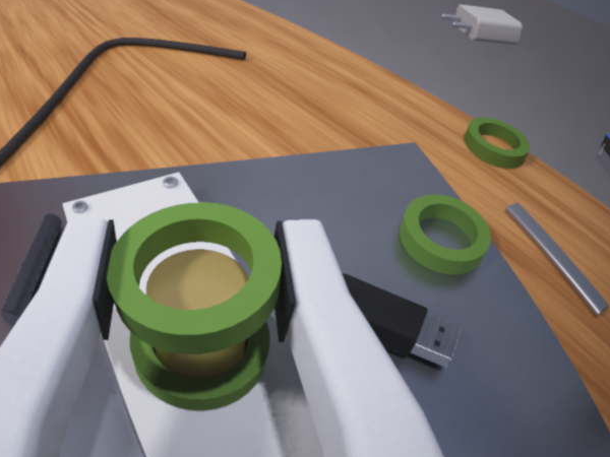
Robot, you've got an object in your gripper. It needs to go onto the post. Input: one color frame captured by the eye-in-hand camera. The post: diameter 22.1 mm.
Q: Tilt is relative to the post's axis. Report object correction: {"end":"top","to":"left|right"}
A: {"end":"top","to":"right"}
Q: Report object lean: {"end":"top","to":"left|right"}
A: {"end":"top","to":"left"}
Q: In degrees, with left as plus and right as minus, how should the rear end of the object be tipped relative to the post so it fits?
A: -3.5°
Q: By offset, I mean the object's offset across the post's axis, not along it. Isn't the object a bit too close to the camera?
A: Yes
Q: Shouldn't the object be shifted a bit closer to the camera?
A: No
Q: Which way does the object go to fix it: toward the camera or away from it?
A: Away from the camera, 0.8 mm.
